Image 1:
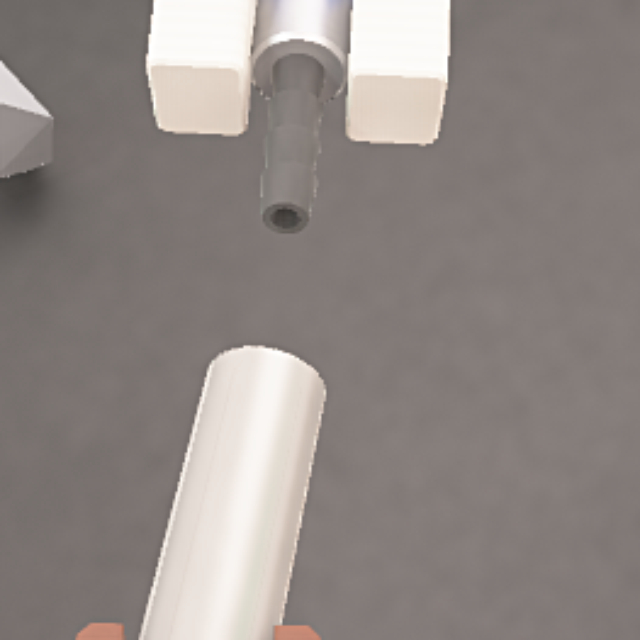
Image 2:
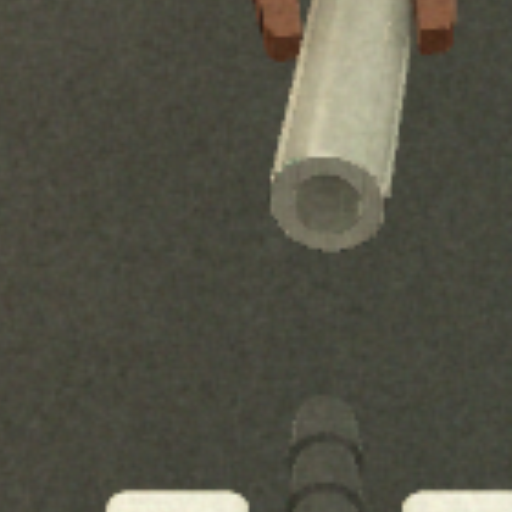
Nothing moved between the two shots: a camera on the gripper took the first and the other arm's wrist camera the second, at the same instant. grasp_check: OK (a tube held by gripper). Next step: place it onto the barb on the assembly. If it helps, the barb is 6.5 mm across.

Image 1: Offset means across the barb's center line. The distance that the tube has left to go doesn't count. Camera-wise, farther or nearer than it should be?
Nearer
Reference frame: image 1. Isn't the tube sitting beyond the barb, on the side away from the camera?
No
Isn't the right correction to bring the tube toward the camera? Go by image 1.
No
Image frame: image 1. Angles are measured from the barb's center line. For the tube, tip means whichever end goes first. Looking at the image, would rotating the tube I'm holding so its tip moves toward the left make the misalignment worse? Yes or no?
No
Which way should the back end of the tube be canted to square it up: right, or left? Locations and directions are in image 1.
It should be canted right.
